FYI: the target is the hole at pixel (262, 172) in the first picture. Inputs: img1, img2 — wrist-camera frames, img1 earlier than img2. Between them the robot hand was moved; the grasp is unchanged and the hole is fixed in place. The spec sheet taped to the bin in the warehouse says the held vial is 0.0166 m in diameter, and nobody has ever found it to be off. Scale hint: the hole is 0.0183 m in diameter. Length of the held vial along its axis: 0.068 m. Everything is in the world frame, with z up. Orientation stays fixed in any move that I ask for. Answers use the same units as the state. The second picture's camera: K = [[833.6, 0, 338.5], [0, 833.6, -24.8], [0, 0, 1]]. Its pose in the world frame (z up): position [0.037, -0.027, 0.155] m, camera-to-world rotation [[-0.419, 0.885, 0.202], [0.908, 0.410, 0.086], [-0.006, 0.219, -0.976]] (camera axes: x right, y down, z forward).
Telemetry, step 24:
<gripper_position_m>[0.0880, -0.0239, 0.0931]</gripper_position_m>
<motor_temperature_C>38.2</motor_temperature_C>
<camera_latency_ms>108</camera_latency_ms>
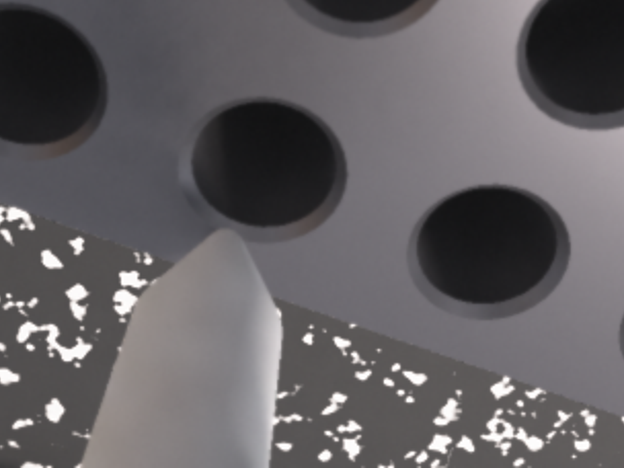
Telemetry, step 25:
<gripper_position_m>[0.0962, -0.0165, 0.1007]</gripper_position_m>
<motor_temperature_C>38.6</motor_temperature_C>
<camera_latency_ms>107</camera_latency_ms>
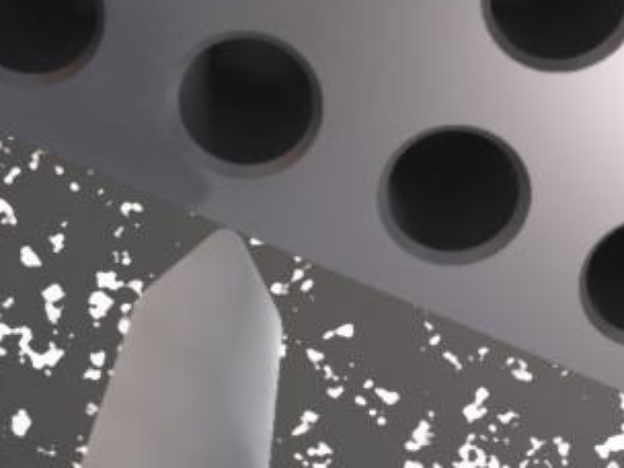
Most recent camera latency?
107 ms
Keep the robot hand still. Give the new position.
[0.0962, -0.0165, 0.1007]
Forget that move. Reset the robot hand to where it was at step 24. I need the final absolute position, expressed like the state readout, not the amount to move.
[0.0880, -0.0239, 0.0931]
